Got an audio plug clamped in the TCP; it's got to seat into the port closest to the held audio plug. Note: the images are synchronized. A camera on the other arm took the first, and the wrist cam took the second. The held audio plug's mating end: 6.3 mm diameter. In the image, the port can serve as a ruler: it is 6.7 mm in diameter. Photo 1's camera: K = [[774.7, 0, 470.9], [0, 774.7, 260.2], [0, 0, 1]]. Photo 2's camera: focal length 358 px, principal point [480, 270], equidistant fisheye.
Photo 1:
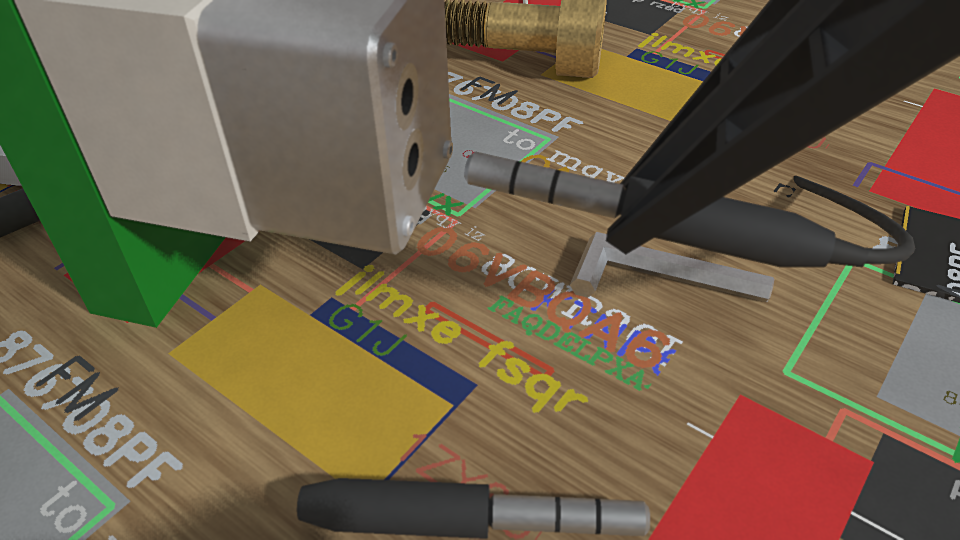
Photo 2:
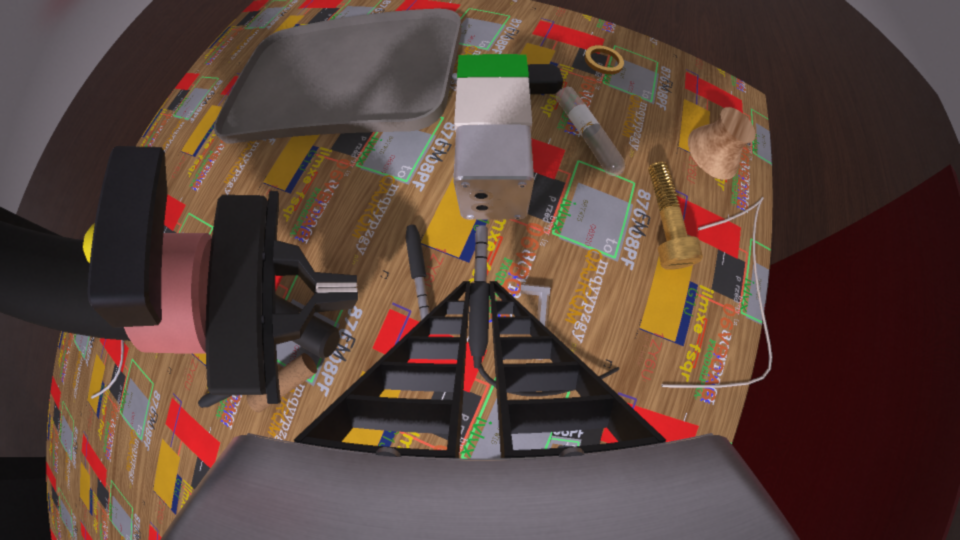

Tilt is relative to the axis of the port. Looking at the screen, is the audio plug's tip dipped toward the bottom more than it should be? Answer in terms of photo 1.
No

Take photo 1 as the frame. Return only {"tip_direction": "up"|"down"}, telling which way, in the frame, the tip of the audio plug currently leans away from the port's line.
{"tip_direction": "up"}

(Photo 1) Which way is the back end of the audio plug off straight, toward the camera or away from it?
Away from the camera, by 2°.

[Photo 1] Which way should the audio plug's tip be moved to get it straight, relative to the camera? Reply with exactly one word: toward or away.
away

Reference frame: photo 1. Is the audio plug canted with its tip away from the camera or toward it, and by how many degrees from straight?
Tip toward the camera, 2°
